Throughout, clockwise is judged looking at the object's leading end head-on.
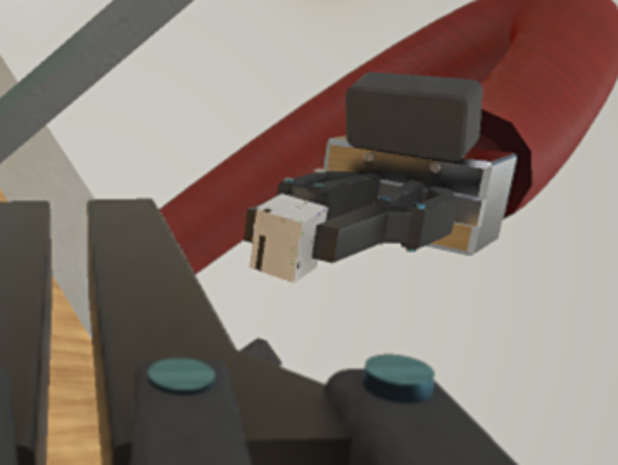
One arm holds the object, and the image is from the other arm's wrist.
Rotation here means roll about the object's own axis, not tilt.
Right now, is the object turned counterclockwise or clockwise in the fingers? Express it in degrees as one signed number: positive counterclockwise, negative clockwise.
-4.5
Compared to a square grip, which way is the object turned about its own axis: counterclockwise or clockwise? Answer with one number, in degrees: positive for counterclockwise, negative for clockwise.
-4.5
